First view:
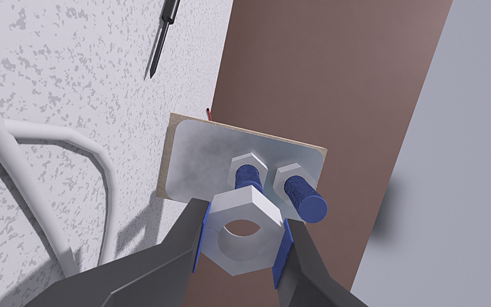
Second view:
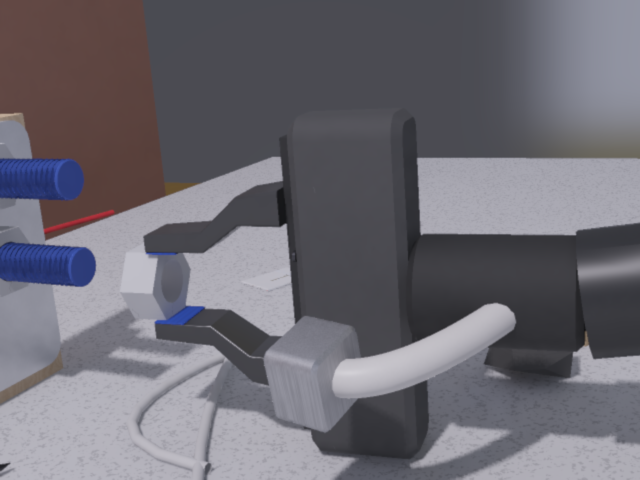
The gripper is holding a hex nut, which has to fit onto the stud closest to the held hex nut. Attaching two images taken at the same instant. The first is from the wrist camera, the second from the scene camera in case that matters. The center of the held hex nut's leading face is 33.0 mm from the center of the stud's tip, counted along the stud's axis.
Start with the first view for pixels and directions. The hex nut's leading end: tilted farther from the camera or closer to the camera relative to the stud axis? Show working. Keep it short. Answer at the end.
Leading end at (242, 218)
10 mm back along its center line: (242, 230)
If it were straight, that would be at (242, 228)
The difference has a component of 2.2 px farther from the camera
At about 2.08 px/mm, that's 2.2 / 2.08 = 1.1 mm
Its tail end leans asin(1.1 / 10) = 6° that way, so its leading end points closer to the camera
=> closer
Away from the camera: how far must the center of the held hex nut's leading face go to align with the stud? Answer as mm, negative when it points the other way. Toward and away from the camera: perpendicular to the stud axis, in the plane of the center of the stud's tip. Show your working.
The first view: leading end at (242, 218), stud at (249, 195)
The second view: leading end at (140, 279), stud at (83, 267)
Let g be the gap along the axis, d the offset away from the first view's camera, and s the offset to the right in the first view
s ≈ -4.1 mm
In the first view it looks 10.7 mm out along the axis: 0.35 g + 0.94 d + 0.04 s = 10.7
In the second view it looks 26.1 mm out along the axis: 0.76 g + 0.53 d - 0.38 s = 26.1
Solving: g = 32.7 mm, d = -0.6 mm
=> 0.6
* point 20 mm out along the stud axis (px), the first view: (250, 208)
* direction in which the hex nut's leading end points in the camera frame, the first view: [0.01, -0.27, 0.96]
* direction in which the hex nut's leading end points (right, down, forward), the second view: [-0.94, -0.02, 0.34]
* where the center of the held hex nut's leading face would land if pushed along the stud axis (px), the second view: (85, 275)
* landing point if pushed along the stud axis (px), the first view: (242, 195)
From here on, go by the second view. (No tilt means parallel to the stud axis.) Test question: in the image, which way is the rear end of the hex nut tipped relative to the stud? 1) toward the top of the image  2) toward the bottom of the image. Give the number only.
1
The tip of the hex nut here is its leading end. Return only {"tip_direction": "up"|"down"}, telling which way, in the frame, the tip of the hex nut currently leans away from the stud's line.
{"tip_direction": "down"}
